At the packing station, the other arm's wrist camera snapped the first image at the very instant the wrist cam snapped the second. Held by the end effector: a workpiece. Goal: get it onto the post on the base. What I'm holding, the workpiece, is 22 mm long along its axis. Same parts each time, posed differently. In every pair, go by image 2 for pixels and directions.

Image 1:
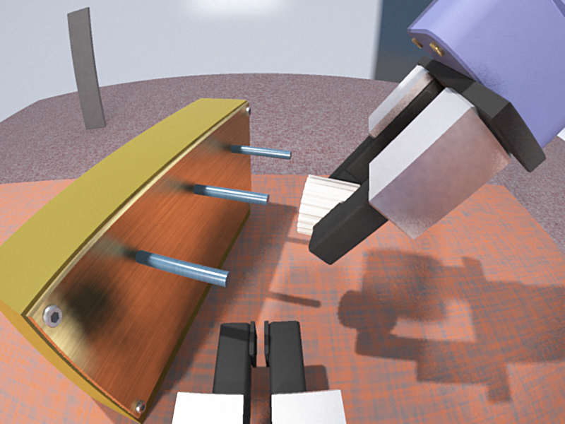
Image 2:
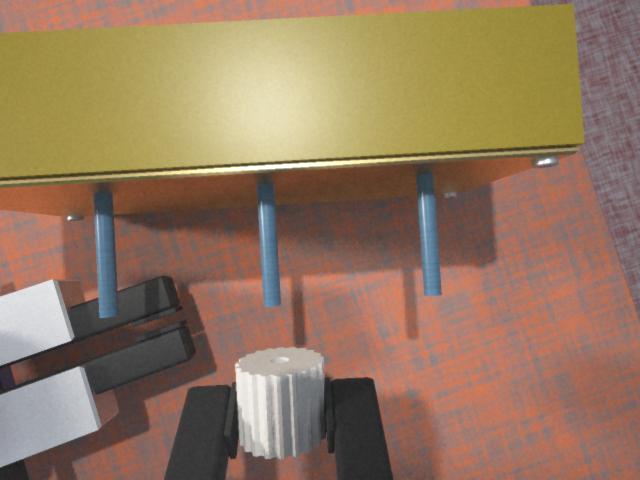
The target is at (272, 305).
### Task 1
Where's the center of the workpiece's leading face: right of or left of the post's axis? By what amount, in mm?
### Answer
1 mm right
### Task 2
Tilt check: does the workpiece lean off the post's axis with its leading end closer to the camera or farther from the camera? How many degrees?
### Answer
2° closer
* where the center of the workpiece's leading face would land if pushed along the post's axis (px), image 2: (276, 305)
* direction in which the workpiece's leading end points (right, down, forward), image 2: [-0.05, -1.00, -0.02]

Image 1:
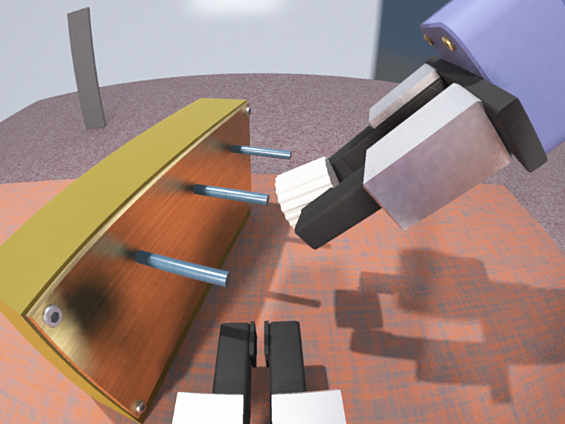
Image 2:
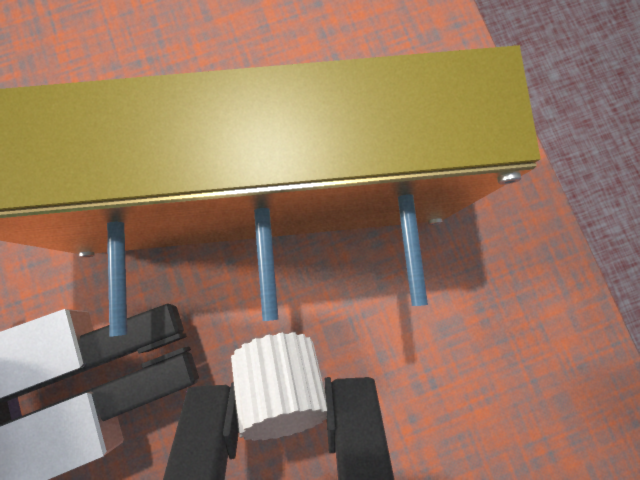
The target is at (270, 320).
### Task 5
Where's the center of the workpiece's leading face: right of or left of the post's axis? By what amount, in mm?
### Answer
0 mm
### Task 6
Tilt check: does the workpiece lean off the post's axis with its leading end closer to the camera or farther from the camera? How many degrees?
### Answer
30° farther
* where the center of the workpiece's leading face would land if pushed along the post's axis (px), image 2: (270, 320)
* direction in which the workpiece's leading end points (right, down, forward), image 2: [-0.23, -0.77, 0.60]

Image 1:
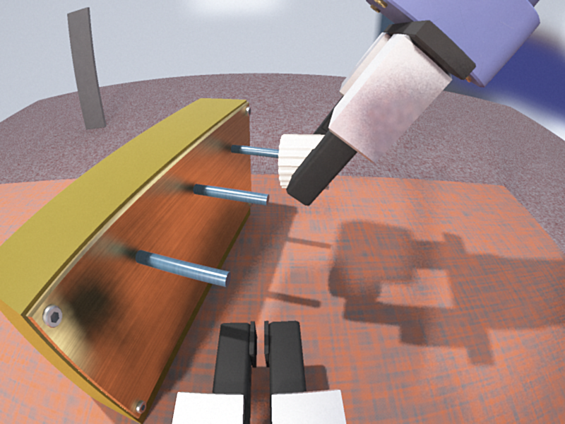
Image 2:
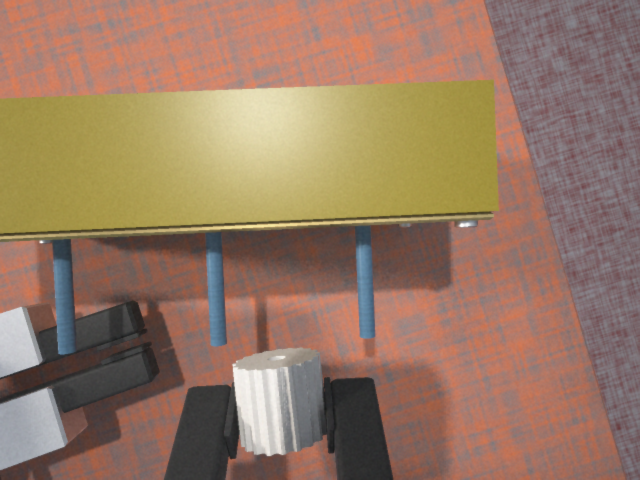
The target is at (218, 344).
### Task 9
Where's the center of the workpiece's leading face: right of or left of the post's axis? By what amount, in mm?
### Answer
17 mm right
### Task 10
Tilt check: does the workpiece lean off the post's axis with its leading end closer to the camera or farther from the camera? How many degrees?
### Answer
6° farther
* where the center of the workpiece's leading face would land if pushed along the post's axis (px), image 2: (276, 350)
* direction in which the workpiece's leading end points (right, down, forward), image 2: [-0.12, -0.99, 0.07]

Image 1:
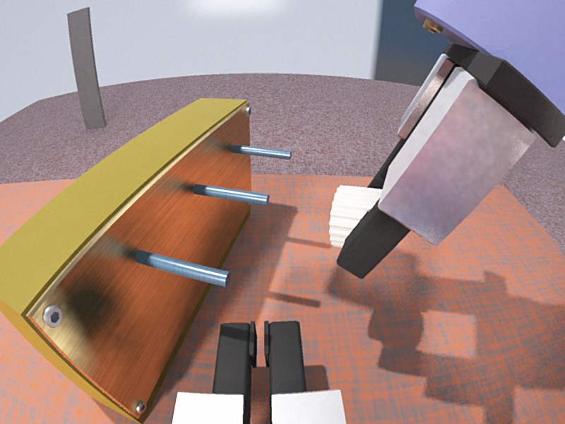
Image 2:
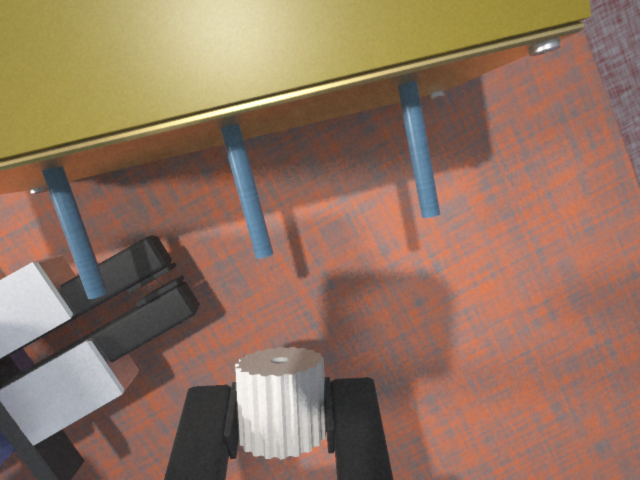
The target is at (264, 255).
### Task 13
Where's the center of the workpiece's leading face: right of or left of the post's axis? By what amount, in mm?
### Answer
4 mm left
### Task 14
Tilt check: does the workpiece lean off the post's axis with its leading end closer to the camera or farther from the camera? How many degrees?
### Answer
8° farther
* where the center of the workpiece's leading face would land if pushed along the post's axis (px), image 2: (251, 258)
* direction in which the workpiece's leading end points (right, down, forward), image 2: [-0.05, -1.00, -0.02]
